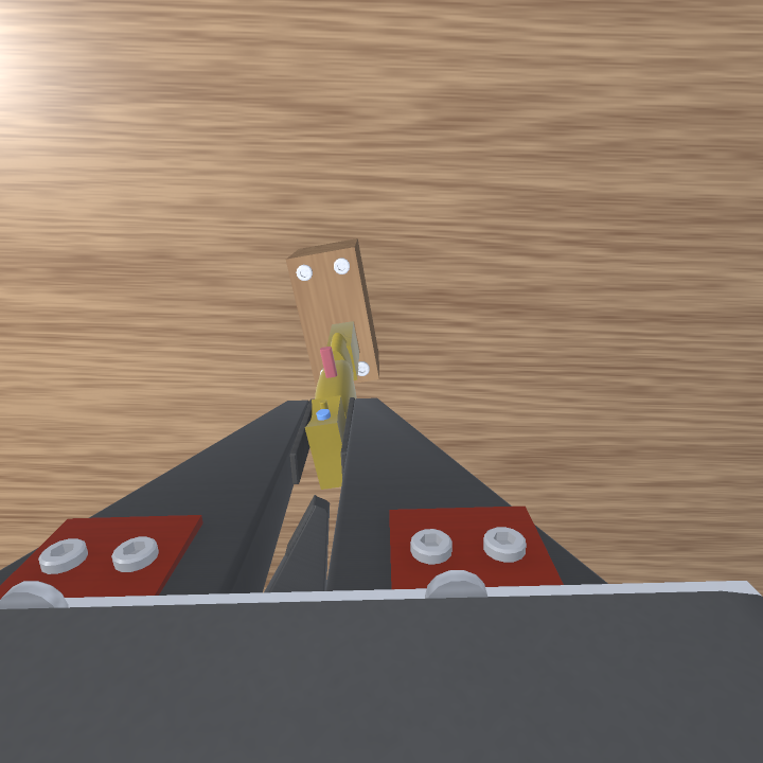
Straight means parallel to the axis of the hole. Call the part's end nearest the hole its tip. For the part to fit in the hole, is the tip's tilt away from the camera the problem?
No
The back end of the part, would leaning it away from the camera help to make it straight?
No
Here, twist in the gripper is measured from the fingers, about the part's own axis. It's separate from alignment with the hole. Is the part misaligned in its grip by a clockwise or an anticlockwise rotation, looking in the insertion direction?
Anticlockwise
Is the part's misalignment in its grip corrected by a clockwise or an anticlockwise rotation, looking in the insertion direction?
Clockwise
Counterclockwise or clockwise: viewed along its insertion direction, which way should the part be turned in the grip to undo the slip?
It should be turned clockwise in the grip.
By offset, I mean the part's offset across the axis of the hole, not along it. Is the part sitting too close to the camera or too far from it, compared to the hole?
Too close
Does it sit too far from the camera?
No.
